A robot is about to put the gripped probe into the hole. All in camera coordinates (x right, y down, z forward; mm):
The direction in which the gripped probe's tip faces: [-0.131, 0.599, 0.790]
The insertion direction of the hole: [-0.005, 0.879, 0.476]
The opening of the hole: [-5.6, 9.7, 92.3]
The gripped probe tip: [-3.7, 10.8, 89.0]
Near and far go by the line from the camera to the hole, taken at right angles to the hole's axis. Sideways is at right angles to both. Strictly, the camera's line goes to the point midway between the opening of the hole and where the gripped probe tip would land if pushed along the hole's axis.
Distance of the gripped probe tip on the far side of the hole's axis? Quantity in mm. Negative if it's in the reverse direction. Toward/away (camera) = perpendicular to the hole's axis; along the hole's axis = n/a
-3.5
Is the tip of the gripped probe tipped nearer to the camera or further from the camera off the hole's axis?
further
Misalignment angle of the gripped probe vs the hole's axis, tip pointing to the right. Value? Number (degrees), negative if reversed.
-6
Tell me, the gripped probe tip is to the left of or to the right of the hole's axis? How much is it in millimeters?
1.6 mm right
